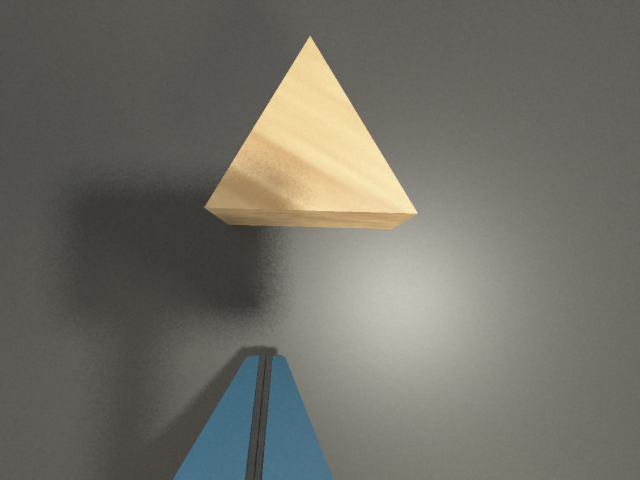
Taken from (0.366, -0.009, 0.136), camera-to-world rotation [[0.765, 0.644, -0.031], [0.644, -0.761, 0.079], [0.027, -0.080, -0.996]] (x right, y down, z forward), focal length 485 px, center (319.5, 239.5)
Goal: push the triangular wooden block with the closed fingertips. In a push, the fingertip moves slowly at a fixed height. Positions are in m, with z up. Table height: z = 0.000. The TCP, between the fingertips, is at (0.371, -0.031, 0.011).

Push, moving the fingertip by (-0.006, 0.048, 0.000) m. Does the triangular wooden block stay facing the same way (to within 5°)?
No.

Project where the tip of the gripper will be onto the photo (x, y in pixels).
(367, 203)
